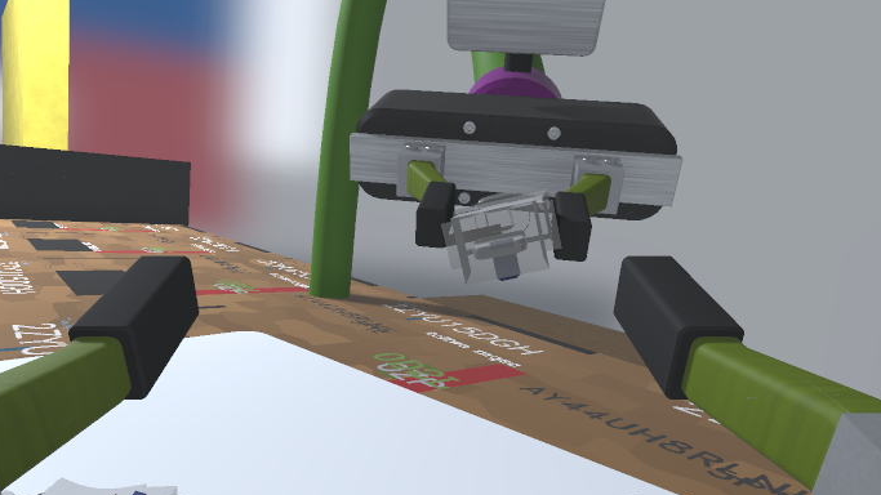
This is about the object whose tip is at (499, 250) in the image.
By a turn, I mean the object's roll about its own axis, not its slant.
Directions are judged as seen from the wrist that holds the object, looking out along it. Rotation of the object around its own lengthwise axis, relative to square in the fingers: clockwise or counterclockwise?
Clockwise
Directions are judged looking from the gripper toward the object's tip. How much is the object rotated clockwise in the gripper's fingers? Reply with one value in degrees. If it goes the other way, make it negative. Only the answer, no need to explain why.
18
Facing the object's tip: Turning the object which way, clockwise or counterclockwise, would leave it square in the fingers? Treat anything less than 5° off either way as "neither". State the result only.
Clockwise
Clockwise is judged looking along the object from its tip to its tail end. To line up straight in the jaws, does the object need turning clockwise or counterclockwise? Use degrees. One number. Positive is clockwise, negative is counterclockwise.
18
